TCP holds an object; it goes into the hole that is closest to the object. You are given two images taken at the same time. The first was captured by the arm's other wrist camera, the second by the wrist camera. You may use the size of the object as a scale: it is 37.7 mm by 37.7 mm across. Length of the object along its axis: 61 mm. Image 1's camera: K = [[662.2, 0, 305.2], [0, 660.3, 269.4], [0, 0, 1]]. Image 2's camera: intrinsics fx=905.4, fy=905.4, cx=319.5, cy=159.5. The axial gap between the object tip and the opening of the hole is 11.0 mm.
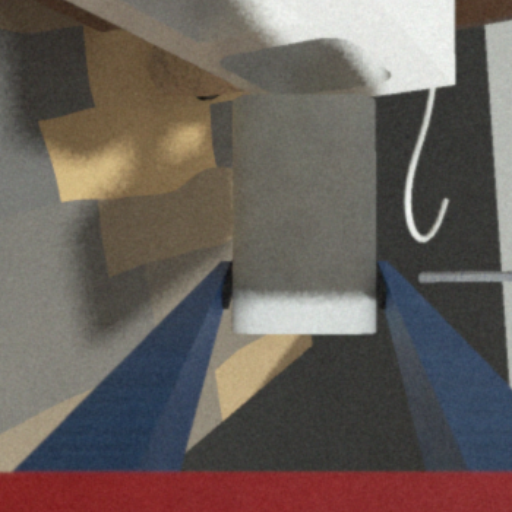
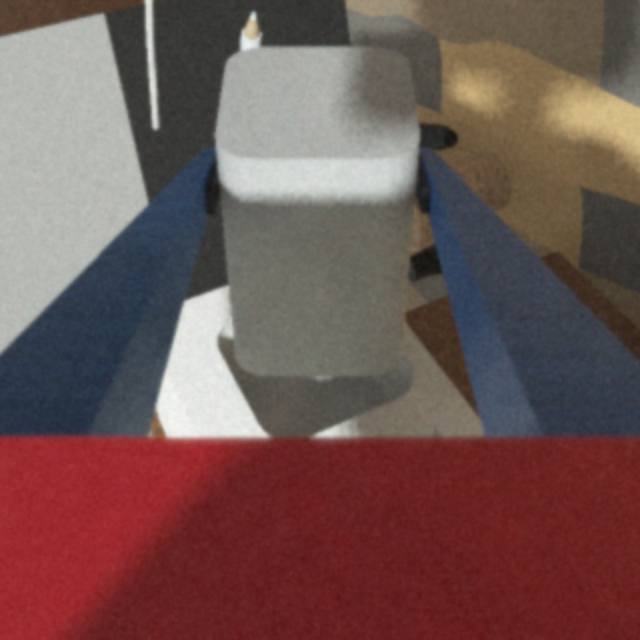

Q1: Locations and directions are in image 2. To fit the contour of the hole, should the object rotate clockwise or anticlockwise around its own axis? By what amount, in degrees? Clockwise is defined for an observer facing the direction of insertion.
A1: Anticlockwise, 27 deg
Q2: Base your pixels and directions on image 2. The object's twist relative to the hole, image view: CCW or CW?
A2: CW
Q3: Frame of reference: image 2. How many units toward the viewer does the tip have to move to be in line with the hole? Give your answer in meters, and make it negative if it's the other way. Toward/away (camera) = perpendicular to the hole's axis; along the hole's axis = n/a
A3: +0.004
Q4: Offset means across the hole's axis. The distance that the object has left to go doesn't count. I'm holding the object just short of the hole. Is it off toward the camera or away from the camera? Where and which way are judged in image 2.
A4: It's off away from the camera.
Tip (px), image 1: (304, 114)
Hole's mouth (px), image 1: (307, 70)
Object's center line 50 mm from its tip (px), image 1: (304, 290)
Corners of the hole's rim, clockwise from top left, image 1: (207, 59), (344, 33), (399, 80), (280, 98)
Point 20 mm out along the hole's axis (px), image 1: (307, 142)
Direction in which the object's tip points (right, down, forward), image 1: [0.00, -1.00, 0.03]
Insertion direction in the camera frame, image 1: [0.00, -1.00, 0.03]
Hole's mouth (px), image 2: (314, 356)
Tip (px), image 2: (318, 311)
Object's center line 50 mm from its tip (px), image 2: (317, 142)
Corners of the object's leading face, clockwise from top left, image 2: (243, 255), (393, 255), (404, 376), (232, 376)
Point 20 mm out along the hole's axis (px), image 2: (313, 298)
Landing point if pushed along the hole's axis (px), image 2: (318, 342)
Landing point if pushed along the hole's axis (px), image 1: (304, 75)
